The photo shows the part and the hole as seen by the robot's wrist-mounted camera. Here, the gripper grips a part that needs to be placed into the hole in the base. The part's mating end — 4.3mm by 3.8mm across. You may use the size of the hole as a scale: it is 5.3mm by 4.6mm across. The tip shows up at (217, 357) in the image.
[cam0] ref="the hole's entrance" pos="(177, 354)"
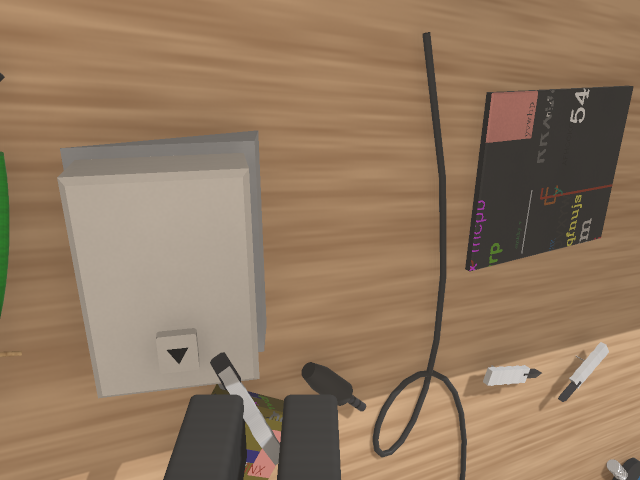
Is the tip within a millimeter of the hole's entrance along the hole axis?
yes
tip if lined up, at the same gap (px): (177, 355)
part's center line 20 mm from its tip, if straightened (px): (220, 408)
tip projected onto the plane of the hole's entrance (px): (217, 356)
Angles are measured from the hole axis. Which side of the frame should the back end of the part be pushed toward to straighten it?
Left
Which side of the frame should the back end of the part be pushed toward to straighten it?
Left
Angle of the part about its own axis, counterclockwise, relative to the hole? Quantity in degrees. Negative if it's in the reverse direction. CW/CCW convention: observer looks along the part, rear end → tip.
26
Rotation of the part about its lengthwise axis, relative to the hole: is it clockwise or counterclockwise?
counterclockwise
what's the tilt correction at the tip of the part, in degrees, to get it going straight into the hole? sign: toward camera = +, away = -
+3°
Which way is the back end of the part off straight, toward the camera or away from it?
Toward the camera, by 3°.
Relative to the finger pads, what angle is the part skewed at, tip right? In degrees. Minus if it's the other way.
-27
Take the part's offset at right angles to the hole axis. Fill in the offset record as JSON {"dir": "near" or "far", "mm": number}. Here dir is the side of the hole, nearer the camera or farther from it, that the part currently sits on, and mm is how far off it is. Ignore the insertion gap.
{"dir": "far", "mm": 1.2}
